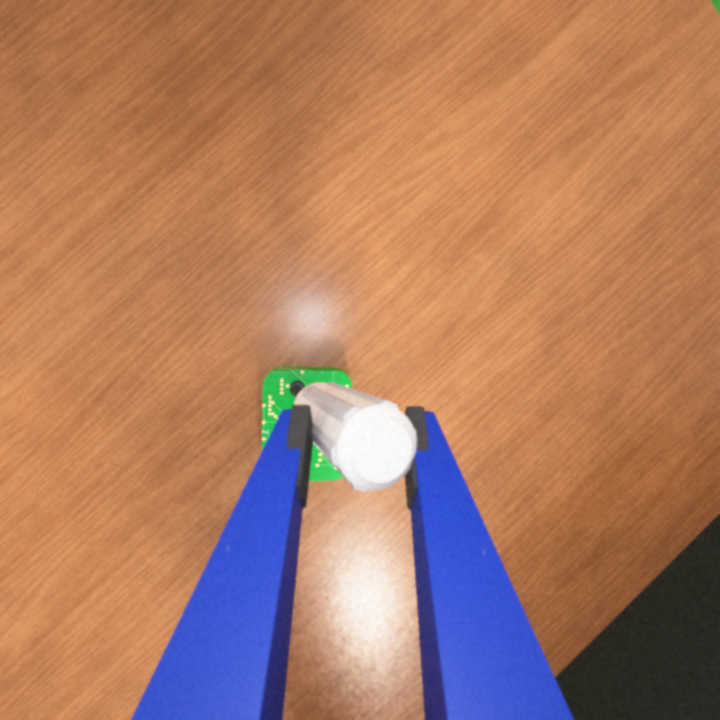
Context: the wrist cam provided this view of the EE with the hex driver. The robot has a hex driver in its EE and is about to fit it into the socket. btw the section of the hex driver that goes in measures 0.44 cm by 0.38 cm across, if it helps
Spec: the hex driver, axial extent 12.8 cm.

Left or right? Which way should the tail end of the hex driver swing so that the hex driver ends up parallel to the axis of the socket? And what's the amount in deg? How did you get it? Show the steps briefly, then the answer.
Leading end at x=293, y=390
50 mm back along its center line: x=312, y=403
If it were straight, that would be at x=287, y=413
The difference has a component of 24.9 px right
At about 2.31 px/mm, that's 24.9 / 2.31 = 10.8 mm
Its tail end leans asin(10.8 / 50) = 12° that way, so its leading end points left
=> Left, 12°

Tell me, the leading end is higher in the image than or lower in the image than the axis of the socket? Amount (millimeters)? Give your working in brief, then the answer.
Leading end at x=293, y=390, socket at x=297, y=389
Gap along the axis ≈ 2.0 mm
Pushed straight in, it lands at x=293, y=390
Its miss has a component of 0.6 px down in the image
Scale that way ≈ 1.72 px/mm
Offset = 0.6 / 1.72 = 0.3 mm
=> Lower, 0.3 mm

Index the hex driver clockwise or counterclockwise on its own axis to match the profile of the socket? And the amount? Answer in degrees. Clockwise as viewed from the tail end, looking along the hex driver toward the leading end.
Hard to tell from this view: probably between 6° clockwise and 25° counterclockwise. A closer look or another angle would help.

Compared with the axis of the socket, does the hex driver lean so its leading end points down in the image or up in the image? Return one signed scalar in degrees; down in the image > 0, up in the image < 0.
4
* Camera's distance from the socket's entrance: 21.7 cm
